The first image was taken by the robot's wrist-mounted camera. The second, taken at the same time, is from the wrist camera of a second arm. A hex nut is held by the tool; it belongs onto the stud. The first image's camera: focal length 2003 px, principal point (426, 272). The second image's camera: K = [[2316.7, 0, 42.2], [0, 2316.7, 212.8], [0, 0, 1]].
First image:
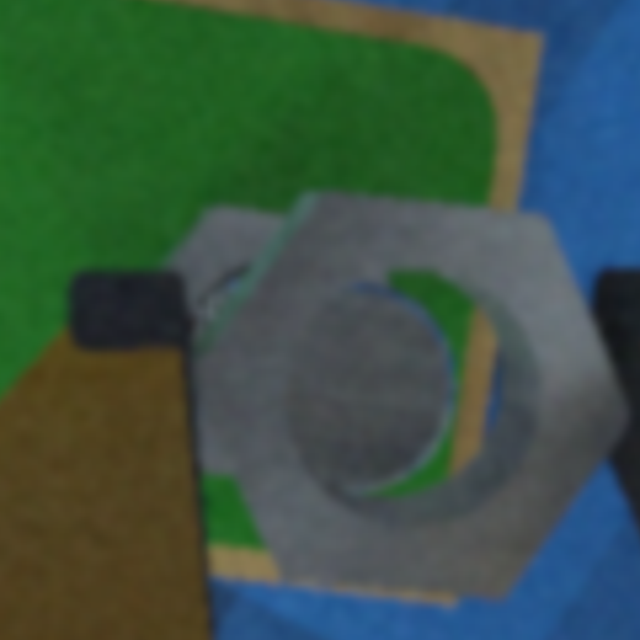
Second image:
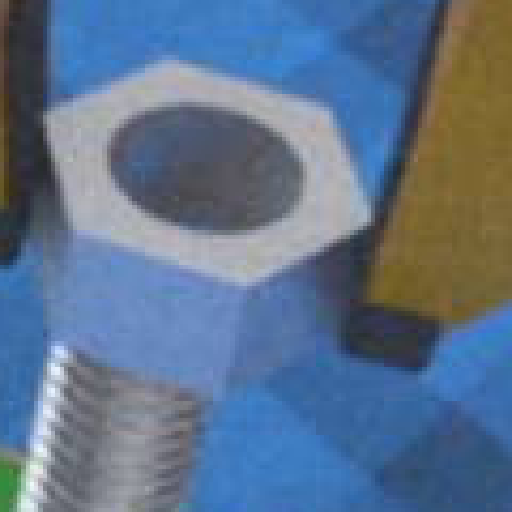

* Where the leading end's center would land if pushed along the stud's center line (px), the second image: (179, 292)
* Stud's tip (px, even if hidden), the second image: (152, 290)
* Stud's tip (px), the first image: (352, 388)
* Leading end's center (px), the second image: (181, 283)
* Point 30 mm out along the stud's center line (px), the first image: (467, 448)
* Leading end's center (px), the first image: (387, 379)
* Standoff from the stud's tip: 0.0008 m
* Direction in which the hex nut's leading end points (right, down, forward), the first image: [-0.16, -0.03, 0.99]
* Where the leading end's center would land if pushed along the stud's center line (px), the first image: (384, 378)
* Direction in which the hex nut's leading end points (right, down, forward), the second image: [-0.11, 0.75, 0.66]
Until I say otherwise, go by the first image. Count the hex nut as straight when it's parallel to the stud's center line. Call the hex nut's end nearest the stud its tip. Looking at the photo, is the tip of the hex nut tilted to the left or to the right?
To the right.
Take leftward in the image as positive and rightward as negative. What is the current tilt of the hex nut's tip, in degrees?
-2°
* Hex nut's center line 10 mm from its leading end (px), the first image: (414, 397)
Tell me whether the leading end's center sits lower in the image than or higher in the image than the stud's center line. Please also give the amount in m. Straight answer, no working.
Higher, 0.0005 m
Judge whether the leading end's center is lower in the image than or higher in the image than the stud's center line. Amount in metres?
Higher, 0.0005 m
